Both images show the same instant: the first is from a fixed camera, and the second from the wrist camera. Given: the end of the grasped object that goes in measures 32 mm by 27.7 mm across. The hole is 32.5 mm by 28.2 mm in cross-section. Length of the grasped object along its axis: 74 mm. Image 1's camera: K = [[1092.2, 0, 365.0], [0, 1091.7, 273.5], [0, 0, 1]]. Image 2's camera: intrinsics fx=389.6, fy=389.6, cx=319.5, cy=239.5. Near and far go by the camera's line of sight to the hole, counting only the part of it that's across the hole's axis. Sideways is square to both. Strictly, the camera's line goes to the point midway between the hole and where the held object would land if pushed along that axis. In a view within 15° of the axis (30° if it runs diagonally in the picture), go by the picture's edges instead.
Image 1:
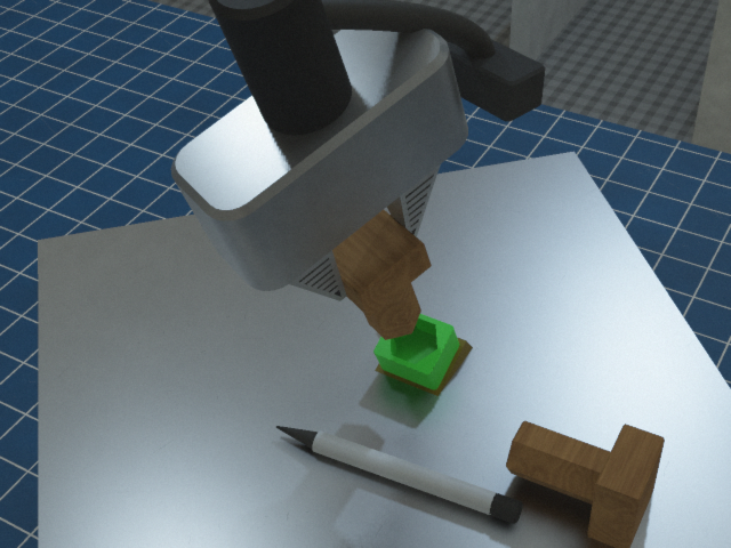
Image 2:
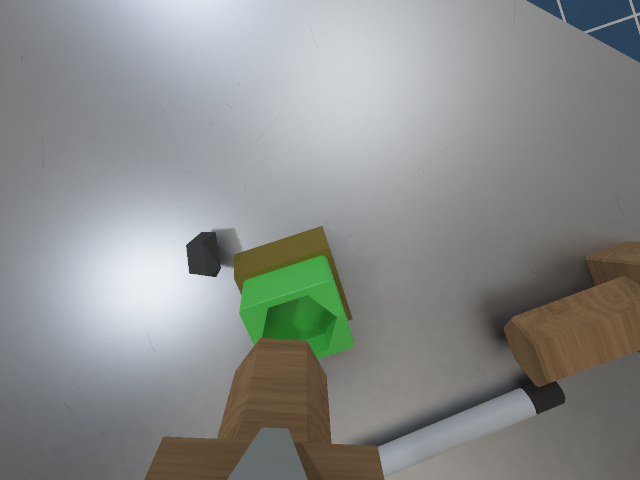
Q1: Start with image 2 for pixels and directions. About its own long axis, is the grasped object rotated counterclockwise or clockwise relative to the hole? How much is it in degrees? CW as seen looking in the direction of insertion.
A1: 22 degrees clockwise
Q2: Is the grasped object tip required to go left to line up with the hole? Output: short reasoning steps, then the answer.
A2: Tip at [281, 371], hole at [299, 329]
Gap along the axis ≈ 21.7 mm
Pushed straight in, it lands at [280, 334]
Its miss has a component of 18.9 px left
Scale that way ≈ 2.48 px/mm
Offset = 18.9 / 2.48 = 7.6 mm
So: no
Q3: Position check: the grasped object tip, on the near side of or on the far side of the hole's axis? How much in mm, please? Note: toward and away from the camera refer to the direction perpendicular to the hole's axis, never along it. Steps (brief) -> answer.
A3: Image 2: tip at [281, 371], hole at [299, 329]
Image 1: tip at [395, 318], hole at [413, 339]
Let g be the gap along the axis, d the offset away from image 2's camera, and s the offset to the right in image 2
s ≈ -7.6 mm
In image 2 it looks 13.5 mm out along the axis: 0.58 g + 0.81 d + 0.03 s = 13.5
In image 1 it looks 15.6 mm out along the axis: 0.47 g - 0.4 d - 0.79 s = 15.6
Solving: g = 21.6 mm, d = 1.4 mm
So: 1.4 mm to the far side
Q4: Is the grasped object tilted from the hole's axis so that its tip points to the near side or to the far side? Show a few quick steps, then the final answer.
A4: If it were straight, the grasped object would be seen about 41° from end-on
It's seen about 38° from end-on
Its back end leans 41 - 38 = 3° to the near side, so its tip points to the far side
So: far side
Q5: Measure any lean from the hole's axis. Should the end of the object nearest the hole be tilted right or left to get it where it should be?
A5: left
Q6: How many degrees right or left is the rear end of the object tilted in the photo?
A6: 5° left.
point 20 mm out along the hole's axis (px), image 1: [407, 325]
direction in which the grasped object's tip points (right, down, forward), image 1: [0.24, 0.56, 0.79]
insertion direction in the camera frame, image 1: [0.22, 0.48, 0.85]
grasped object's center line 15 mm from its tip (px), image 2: [278, 401]
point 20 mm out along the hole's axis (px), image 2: [302, 362]
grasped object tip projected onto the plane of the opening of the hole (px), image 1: [402, 334]
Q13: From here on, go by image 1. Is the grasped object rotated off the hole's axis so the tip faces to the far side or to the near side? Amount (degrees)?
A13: 6 degrees to the near side
